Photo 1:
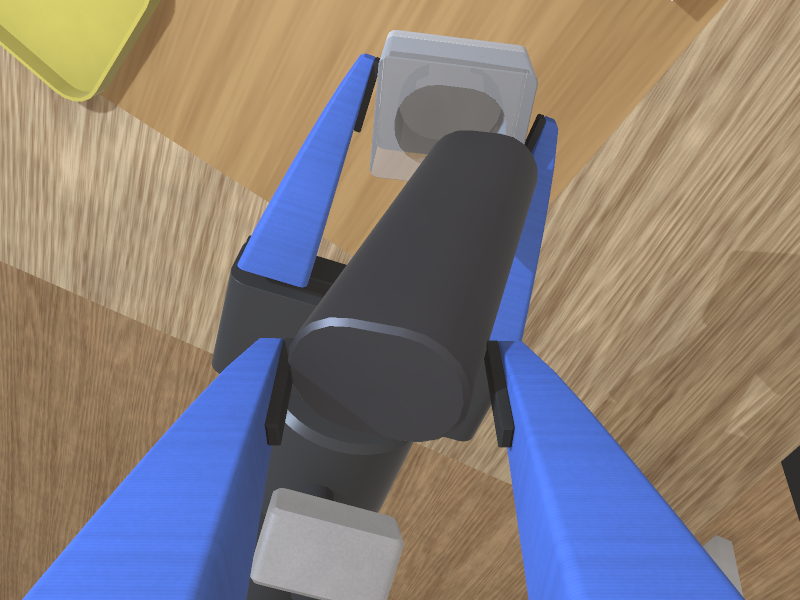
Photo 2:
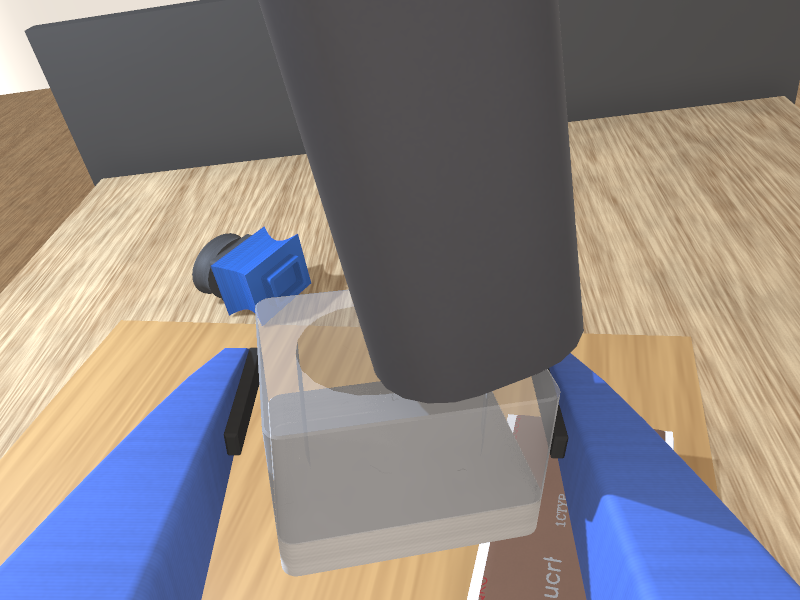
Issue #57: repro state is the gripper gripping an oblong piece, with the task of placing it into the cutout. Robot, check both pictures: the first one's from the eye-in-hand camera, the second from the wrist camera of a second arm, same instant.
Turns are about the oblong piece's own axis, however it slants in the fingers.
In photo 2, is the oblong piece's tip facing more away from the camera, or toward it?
away
